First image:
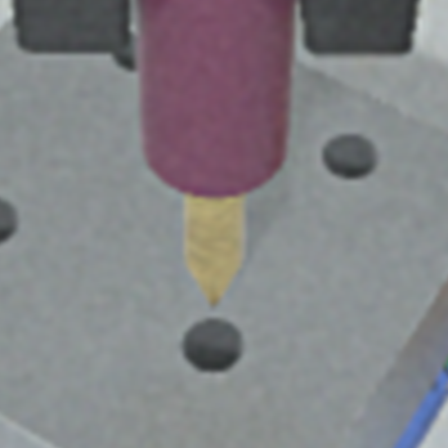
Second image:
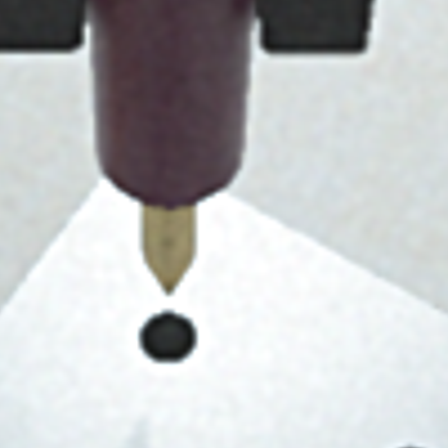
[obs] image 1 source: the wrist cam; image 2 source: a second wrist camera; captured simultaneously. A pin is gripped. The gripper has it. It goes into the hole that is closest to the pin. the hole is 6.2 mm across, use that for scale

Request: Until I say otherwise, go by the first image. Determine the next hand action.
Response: It's lined up and straight, so slide it straight in.
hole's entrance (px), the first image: x=213, y=345
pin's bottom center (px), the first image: x=213, y=302
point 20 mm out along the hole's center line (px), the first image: x=214, y=230
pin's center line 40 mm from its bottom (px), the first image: x=216, y=27
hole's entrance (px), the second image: x=168, y=337
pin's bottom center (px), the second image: x=168, y=294
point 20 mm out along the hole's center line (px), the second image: x=169, y=234
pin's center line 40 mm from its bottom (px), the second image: x=171, y=44
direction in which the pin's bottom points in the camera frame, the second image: [-0.05, 0.62, 0.79]
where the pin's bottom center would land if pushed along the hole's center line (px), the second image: x=168, y=335
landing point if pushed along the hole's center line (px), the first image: x=213, y=347
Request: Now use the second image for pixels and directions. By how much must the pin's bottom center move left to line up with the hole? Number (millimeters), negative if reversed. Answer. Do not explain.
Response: 0.0
